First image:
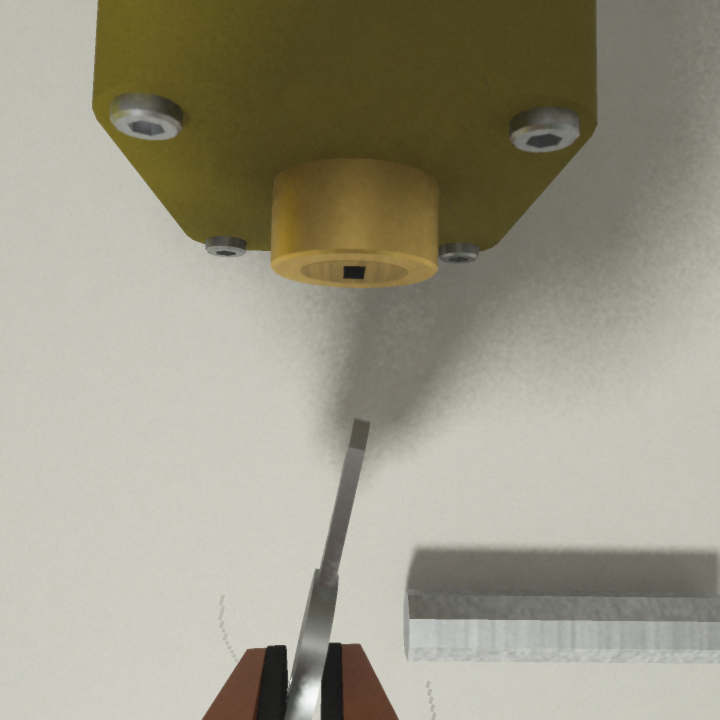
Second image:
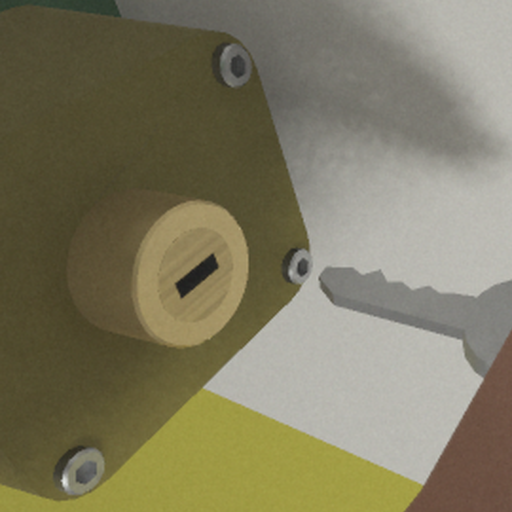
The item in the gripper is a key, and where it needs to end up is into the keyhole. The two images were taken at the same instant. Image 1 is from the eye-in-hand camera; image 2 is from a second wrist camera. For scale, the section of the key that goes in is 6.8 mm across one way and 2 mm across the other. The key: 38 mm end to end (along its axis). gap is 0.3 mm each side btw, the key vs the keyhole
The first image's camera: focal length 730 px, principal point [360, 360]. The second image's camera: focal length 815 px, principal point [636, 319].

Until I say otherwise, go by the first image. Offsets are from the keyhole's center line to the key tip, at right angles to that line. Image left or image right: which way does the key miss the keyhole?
Image right
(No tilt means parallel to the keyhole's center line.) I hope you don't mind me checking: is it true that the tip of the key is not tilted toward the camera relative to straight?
No
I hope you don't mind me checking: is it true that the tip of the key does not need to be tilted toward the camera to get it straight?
Yes
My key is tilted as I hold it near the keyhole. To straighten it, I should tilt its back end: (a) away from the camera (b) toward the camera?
b
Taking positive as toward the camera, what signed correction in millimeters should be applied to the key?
+3.2 mm
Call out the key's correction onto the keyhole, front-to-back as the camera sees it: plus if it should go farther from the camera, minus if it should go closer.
-3.2 mm
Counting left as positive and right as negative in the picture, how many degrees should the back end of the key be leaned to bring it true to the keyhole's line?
-11°
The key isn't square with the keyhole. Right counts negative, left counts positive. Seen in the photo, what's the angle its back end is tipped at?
11°
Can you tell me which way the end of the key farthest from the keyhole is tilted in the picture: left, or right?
Left
